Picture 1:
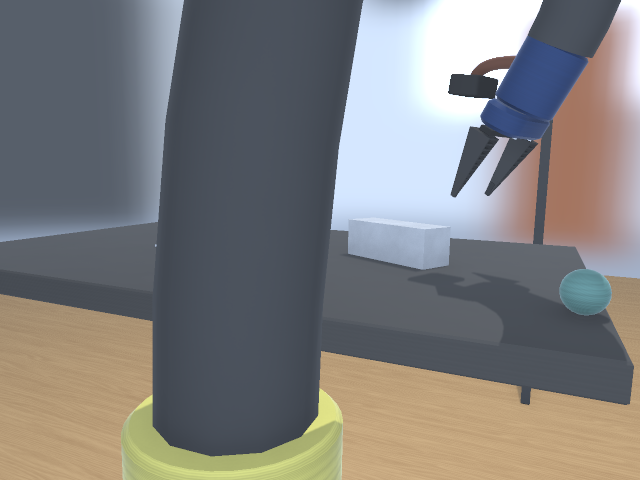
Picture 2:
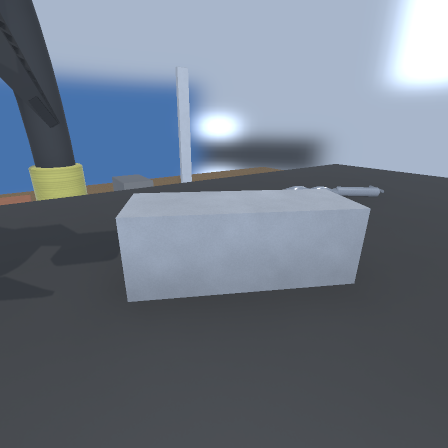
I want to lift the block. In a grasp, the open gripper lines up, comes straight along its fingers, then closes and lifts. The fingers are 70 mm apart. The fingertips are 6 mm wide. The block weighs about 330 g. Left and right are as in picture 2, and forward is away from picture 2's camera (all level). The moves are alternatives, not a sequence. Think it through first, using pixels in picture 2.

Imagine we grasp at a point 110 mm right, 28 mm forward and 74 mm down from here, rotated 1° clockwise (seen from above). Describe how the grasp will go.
Open fingertips: (229, 223) and (256, 265)
Their height above the table: 19 mm
Way in: clear.
The fingers overlap it by 37 mm from their tips.
Width at the pads: 51 mm
Once gripped, the pads press on it head-on.
Weight: about 330 g
Center of mass: (240, 237)
The pads can hold that.
Answer: It's held firmly, and lifts cleanly.

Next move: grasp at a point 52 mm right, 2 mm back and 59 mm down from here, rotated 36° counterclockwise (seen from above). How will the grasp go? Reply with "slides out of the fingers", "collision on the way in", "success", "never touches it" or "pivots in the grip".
Open fingertips: (112, 223) and (181, 258)
Their height above the table: 34 mm
Way in: clear.
The fingers overlap it by 21 mm from their tips.
They meet a corner or a slope.
That's too steep for friction to hold.
Answer: slides out of the fingers
